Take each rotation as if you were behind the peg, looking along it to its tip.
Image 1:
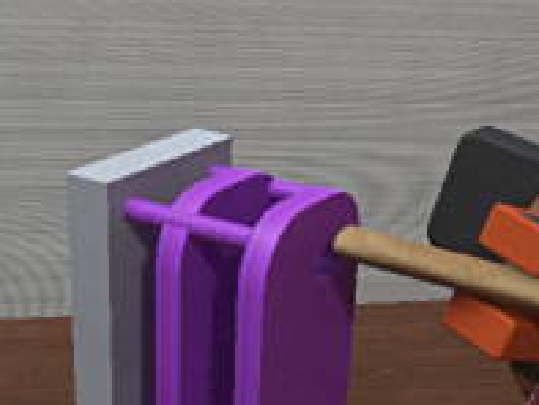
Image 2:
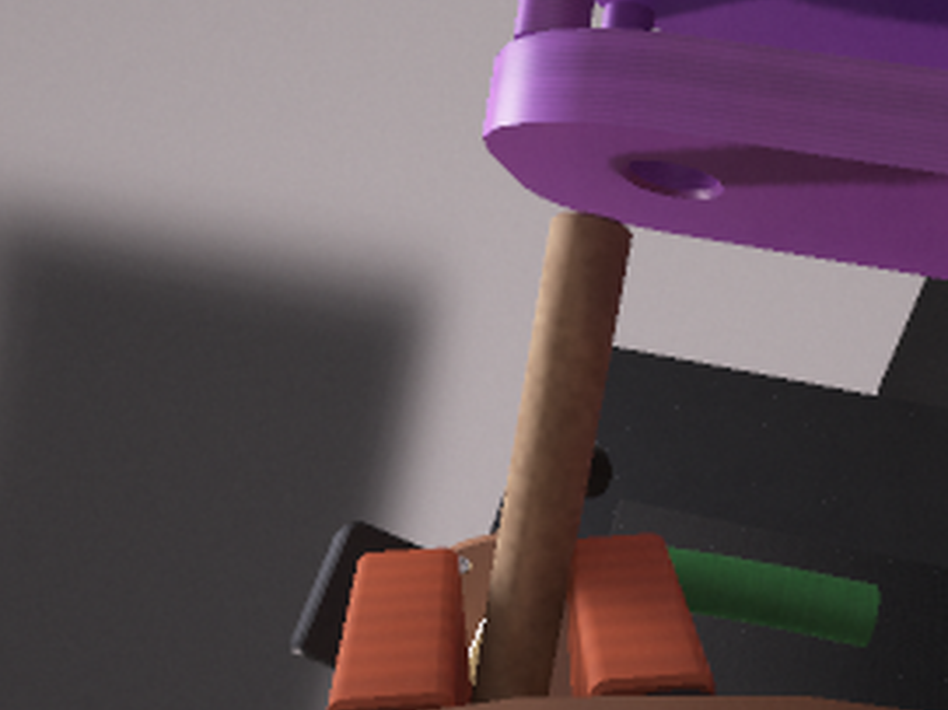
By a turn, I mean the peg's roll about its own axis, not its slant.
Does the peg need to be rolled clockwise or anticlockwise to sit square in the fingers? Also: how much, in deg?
7.5 degrees clockwise

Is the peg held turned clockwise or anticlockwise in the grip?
Anticlockwise
